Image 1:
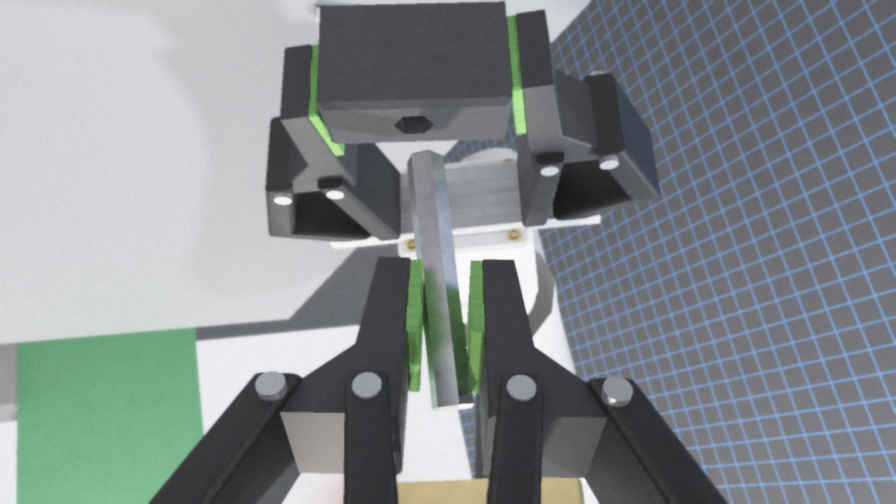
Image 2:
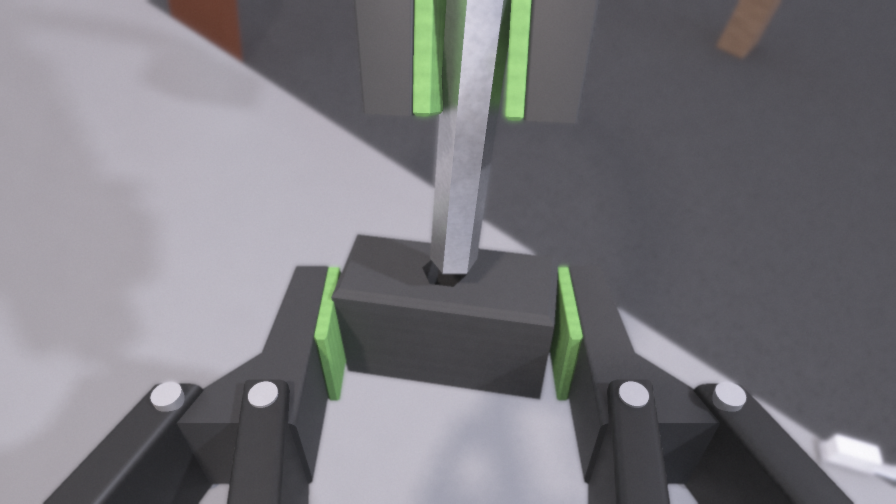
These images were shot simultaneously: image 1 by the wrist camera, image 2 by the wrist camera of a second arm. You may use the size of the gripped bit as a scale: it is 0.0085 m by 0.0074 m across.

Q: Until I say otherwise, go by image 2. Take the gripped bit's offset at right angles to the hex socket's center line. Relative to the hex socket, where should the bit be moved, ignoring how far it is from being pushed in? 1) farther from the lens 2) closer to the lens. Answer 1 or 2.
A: 1
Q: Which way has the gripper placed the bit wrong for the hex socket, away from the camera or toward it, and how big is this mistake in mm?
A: Toward the camera, 3.5 mm.
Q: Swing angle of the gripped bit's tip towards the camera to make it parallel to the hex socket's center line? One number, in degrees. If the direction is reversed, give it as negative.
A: 1
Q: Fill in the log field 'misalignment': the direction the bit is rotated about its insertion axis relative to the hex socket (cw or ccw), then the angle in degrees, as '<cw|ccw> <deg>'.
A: ccw 13
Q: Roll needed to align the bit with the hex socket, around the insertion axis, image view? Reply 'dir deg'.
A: cw 13
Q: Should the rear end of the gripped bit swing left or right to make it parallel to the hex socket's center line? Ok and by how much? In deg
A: Left, 4°
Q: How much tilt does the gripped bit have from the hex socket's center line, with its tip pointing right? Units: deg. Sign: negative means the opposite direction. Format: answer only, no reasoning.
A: -4
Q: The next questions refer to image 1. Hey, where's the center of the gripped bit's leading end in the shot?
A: (424, 157)
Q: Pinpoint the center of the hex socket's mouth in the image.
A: (414, 125)
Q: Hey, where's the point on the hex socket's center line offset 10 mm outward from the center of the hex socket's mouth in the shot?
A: (414, 166)
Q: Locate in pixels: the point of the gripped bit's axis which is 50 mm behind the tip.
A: (449, 383)
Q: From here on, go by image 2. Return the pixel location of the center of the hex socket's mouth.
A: (445, 270)
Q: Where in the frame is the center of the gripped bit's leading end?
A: (453, 260)
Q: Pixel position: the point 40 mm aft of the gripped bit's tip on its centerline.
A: (475, 52)
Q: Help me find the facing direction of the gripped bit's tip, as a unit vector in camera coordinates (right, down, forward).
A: [-0.07, 0.69, 0.72]
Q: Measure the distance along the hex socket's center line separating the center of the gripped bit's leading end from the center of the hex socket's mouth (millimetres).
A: 6.3 mm
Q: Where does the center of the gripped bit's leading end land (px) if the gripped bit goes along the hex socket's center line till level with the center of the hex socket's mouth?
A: (453, 283)
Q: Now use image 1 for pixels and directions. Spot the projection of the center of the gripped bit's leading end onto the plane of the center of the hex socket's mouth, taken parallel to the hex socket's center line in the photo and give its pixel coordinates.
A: (423, 131)
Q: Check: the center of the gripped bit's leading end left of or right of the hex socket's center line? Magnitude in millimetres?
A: Right, 2.2 mm
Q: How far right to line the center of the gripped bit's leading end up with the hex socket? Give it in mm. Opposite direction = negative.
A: -2.2
